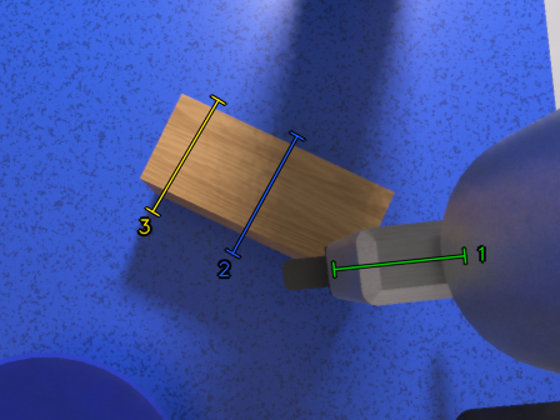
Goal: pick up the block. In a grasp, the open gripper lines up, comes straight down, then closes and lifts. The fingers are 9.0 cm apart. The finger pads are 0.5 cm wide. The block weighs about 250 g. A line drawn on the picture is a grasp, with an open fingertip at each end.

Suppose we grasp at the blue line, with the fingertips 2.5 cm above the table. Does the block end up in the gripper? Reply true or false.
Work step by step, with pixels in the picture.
Open fingertips: (232, 253) and (297, 136)
Way in: clear.
The fingers overlap it by 2.4 cm from their tips.
Width at the pads: 5.8 cm
Once gripped, the pads press on it head-on.
Weight: about 250 g
Center of mass: (265, 192), 0.1 cm horizontally from the middle of where it's gripped
The pads can hold that.
Answer: true
